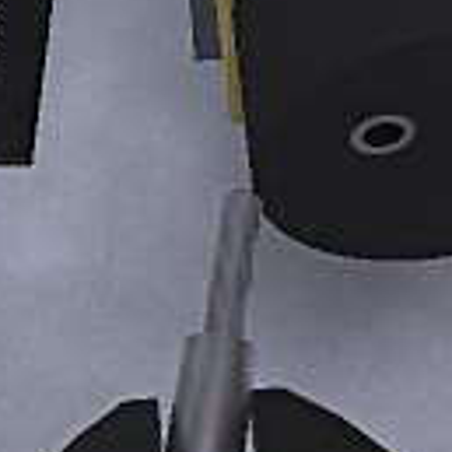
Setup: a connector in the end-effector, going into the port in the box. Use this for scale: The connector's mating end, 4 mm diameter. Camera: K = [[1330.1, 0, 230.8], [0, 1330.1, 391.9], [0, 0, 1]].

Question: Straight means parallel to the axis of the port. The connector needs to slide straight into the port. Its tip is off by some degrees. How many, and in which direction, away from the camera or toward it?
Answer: 2 degrees, away from the camera.
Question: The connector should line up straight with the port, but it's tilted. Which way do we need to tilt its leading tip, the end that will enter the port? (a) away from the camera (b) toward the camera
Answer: b
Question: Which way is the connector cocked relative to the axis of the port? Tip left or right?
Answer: right
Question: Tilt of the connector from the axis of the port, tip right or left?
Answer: right
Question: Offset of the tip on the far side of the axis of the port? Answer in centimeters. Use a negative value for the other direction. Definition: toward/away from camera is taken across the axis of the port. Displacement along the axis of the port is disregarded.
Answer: -0.8
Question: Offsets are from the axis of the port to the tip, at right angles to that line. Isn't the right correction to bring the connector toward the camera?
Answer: No
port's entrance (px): (383, 134)
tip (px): (243, 196)
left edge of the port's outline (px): (362, 137)
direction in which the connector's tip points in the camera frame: [0.13, -0.90, 0.41]
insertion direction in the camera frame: [-0.09, -0.91, 0.41]
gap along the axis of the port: 1.0 cm
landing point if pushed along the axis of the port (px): (234, 116)
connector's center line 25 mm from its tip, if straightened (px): (268, 416)
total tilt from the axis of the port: 13°
